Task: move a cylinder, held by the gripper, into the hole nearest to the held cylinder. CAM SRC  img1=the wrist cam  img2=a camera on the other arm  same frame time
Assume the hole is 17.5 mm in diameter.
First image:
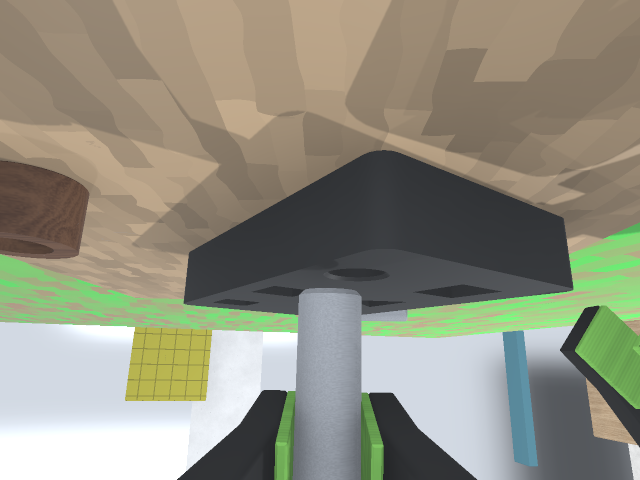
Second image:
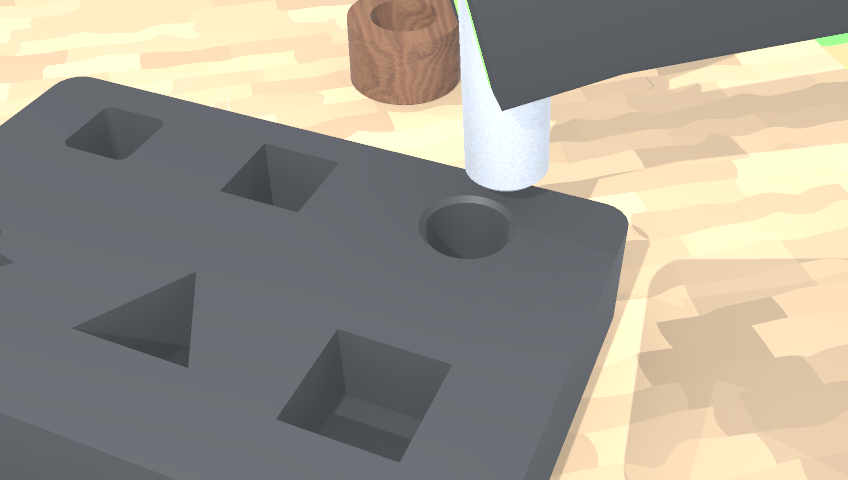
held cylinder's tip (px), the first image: x=330, y=290
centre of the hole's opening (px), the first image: x=356, y=275
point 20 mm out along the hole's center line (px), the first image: x=356, y=344
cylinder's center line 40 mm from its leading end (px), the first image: x=327, y=451
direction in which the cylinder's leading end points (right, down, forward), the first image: [0.02, -0.97, 0.22]
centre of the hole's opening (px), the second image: x=467, y=225
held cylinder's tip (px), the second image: x=506, y=170
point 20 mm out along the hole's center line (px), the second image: x=469, y=143
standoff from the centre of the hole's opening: 6 mm
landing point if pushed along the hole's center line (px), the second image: x=505, y=194
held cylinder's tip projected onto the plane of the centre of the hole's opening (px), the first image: x=330, y=267

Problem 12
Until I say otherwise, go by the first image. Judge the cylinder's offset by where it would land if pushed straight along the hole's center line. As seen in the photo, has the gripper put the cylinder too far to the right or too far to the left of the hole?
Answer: It has put it too far to the left.

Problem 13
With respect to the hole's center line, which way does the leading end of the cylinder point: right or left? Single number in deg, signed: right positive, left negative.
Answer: +0.3

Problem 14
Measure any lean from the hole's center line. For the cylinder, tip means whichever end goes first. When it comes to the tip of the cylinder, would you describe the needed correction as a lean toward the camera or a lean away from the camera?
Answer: Away

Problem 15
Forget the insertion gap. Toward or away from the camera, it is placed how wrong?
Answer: Too much toward the camera

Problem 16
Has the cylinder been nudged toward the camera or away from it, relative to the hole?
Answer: Toward it

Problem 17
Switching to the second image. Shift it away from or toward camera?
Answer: Toward

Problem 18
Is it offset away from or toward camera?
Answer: Away
